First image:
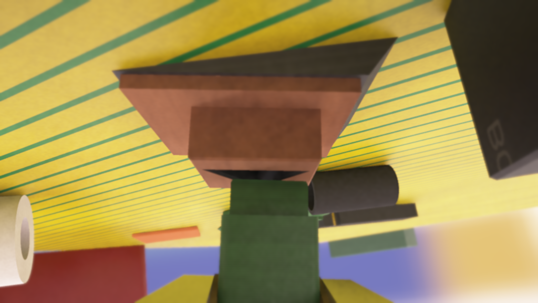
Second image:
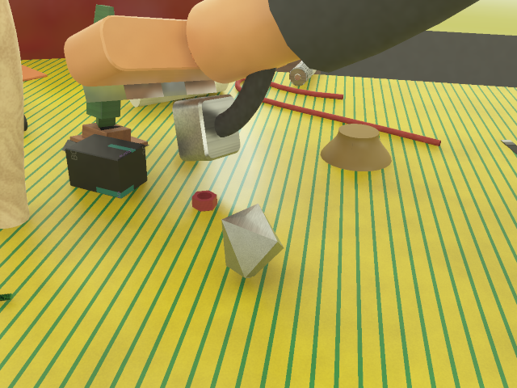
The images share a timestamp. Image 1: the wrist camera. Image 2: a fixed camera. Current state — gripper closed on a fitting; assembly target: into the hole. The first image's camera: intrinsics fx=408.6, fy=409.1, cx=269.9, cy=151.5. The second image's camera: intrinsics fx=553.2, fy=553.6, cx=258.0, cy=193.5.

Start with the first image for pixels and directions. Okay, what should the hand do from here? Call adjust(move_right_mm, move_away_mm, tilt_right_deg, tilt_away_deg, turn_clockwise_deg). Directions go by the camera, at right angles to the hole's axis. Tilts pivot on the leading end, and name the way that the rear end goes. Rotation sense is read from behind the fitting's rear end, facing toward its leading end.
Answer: adjust(-2.3, -1.1, 0, 0, -3)
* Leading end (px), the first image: (268, 184)
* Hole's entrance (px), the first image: (256, 176)
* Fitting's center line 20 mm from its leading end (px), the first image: (266, 290)
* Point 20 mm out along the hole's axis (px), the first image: (254, 284)
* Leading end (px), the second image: (103, 125)
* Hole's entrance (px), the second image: (106, 126)
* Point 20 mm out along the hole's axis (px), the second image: (107, 98)
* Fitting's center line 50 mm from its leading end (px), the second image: (104, 52)
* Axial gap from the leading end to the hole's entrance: 0.001 m
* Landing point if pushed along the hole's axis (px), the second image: (103, 126)
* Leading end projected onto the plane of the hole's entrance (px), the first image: (268, 178)
